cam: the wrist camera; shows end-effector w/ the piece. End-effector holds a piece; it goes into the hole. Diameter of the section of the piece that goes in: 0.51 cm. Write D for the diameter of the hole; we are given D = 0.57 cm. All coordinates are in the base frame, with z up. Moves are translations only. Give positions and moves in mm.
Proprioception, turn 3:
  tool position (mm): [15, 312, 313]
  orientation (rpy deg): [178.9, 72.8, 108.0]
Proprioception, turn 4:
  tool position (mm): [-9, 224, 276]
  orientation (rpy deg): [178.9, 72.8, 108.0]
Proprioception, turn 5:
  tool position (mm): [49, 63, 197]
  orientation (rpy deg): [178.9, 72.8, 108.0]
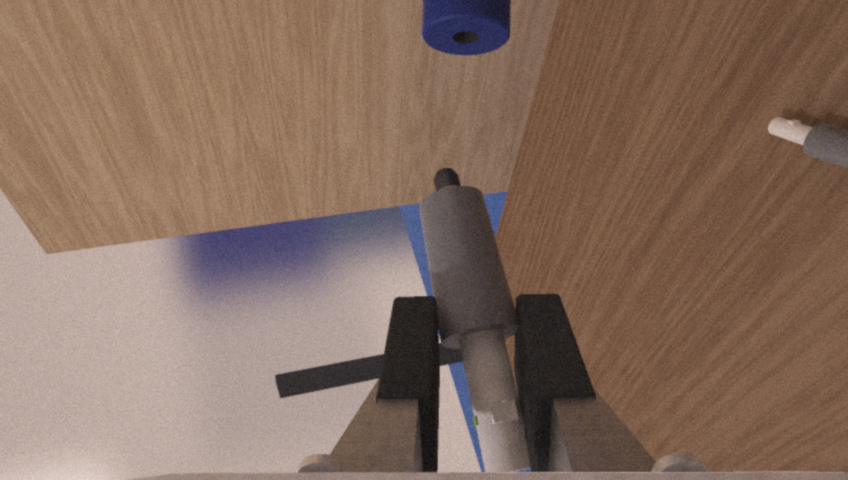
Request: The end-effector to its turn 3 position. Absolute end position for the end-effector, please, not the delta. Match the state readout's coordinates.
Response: [15, 312, 313]
